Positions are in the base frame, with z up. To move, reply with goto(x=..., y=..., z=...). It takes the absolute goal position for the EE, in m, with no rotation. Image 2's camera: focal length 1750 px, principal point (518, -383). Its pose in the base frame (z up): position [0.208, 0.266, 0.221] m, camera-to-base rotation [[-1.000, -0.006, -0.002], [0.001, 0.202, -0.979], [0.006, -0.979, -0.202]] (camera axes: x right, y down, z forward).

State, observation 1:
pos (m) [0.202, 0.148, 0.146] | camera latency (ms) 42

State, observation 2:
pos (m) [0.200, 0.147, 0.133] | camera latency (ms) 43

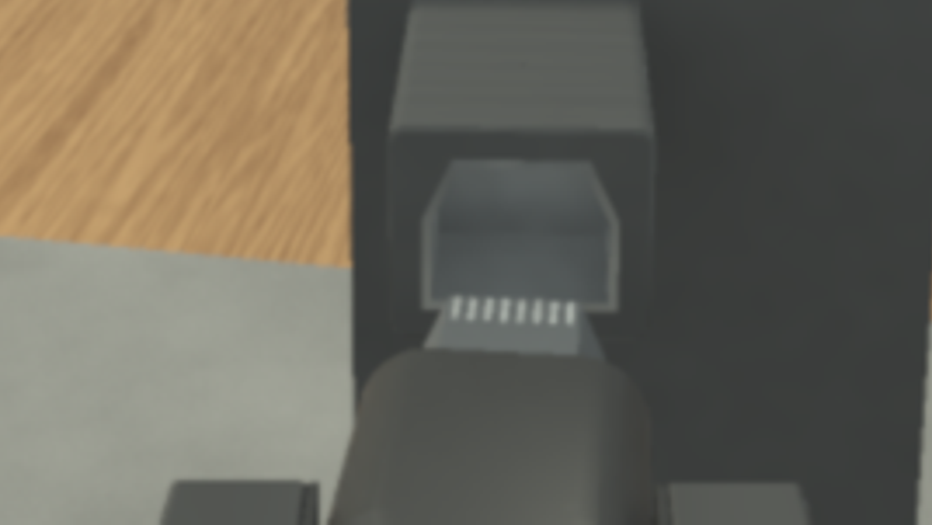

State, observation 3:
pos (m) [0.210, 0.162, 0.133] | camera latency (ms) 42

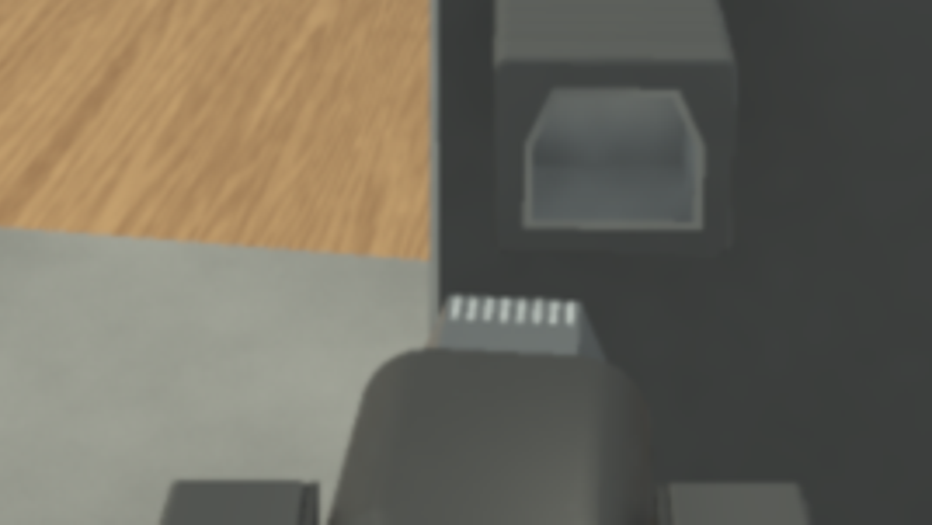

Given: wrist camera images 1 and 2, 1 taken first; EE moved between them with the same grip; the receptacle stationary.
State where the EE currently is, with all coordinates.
[0.210, 0.162, 0.133]
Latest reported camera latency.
42 ms
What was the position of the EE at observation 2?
[0.200, 0.147, 0.133]
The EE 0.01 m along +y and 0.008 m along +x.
goto(x=0.218, y=0.172, z=0.133)
